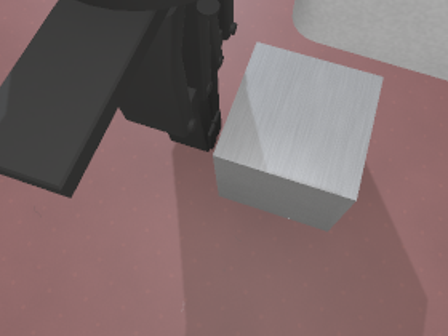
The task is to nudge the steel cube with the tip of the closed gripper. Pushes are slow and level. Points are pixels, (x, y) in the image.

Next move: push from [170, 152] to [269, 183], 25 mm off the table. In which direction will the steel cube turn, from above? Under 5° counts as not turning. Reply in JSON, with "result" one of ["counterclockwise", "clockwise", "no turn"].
{"result": "counterclockwise"}
